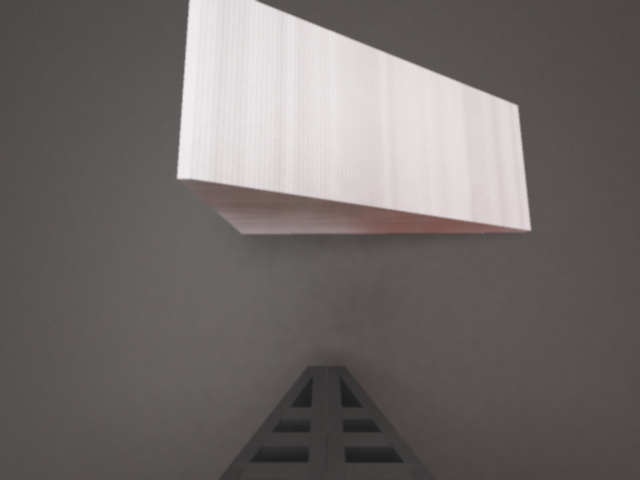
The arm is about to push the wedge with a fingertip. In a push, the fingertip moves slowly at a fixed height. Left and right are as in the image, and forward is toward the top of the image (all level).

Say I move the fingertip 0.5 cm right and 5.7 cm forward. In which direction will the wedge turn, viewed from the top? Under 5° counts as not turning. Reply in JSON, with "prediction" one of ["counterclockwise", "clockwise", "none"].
{"prediction": "none"}

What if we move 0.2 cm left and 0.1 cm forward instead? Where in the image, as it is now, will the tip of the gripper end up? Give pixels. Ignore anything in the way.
(317, 378)

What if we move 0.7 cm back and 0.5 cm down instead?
(326, 405)

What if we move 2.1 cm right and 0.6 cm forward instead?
(415, 356)
